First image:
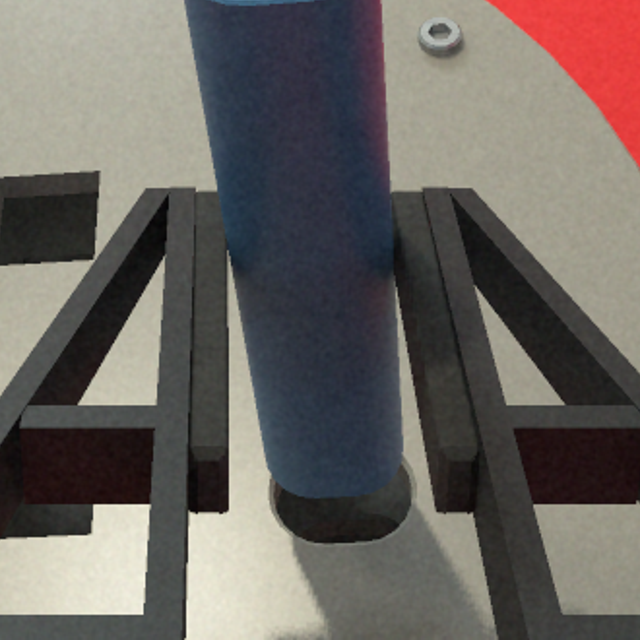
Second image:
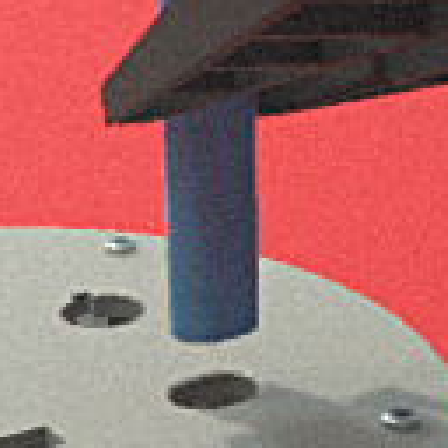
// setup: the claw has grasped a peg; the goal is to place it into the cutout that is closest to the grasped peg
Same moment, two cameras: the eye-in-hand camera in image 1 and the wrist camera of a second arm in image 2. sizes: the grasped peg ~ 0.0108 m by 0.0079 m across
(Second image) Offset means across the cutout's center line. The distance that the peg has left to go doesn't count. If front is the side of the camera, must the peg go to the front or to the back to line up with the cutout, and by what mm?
To the back, 0.7 mm.
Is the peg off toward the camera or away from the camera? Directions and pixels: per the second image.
toward the camera
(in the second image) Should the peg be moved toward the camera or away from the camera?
away from the camera
